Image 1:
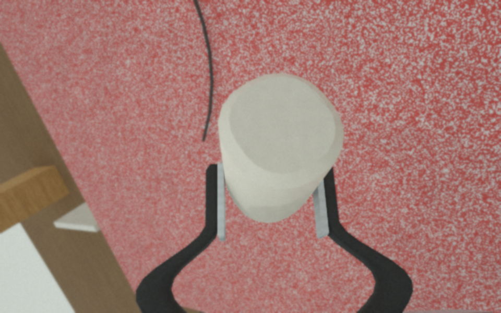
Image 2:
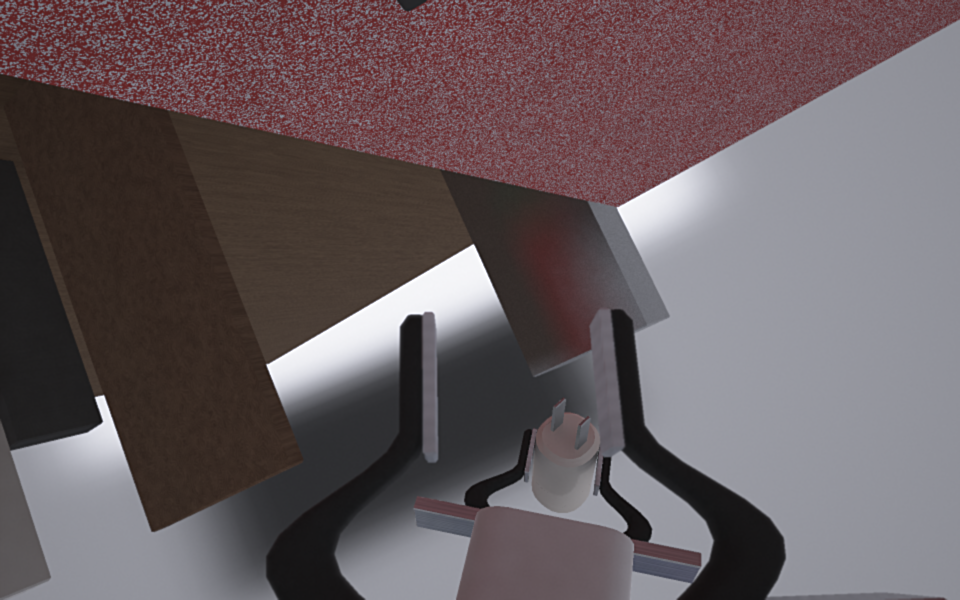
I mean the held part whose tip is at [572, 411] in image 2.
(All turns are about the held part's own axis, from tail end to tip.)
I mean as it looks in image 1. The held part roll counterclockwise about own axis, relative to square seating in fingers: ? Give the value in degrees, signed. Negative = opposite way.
32

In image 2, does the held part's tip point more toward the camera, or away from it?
toward

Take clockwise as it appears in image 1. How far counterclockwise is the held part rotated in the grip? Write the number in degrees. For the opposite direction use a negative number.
32

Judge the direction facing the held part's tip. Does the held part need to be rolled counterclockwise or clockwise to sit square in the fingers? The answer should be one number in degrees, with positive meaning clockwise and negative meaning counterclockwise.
-32
